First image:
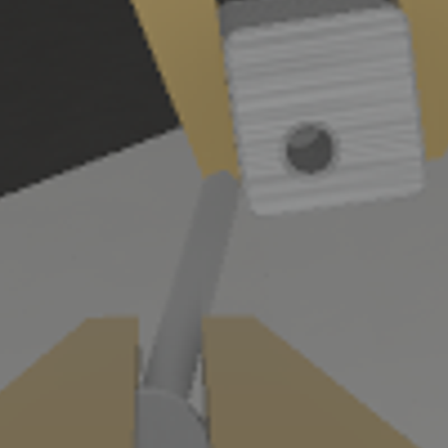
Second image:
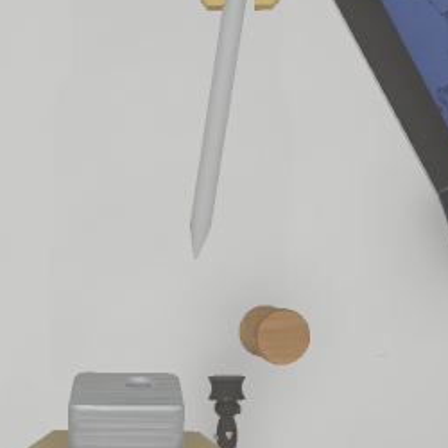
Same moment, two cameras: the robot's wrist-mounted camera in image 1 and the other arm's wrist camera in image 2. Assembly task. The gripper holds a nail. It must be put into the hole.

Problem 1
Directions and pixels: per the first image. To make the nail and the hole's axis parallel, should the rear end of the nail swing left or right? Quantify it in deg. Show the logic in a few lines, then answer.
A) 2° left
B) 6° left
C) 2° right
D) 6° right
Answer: Tip at (225, 172)
50 mm back along its center line: (172, 363)
If it were straight, that would be at (242, 270)
The difference has a component of 69.0 px left
At about 12.81 px/mm, that's 69.0 / 12.81 = 5.4 mm
Its rear end leans asin(5.4 / 50) = 6° that way, so its tip points right
Final answer: D
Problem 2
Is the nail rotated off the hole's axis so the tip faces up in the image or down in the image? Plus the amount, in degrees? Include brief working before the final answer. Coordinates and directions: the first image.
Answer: Tip at (225, 172)
50 mm back along its center line: (172, 363)
If it were straight, that would be at (242, 270)
The difference has a component of 96.5 px down in the image
At about 12.48 px/mm, that's 96.5 / 12.48 = 7.7 mm
Its rear end leans asin(7.7 / 50) = 9° that way, so its tip points up in the image
Final answer: 9° up
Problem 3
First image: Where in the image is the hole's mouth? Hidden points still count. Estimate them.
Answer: (310, 151)
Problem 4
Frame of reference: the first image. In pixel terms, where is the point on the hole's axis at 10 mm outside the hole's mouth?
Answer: (316, 164)
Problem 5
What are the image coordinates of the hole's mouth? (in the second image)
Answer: (138, 382)
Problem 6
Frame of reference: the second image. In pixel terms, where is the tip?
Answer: (195, 258)
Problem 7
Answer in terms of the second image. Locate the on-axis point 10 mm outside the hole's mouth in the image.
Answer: (139, 332)
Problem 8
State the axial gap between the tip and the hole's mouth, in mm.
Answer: 24.5
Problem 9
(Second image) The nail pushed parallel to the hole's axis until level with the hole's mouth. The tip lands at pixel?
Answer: (190, 387)
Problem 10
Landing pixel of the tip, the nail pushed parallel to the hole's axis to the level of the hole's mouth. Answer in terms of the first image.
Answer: (220, 139)
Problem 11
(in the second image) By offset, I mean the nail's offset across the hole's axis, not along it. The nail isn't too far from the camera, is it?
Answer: No, it isn't.
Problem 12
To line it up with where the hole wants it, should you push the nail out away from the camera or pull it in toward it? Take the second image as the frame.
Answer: Push out
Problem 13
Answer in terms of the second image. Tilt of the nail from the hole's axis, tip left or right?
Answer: left
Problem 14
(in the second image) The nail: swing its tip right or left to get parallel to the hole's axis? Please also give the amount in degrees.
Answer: 7° right
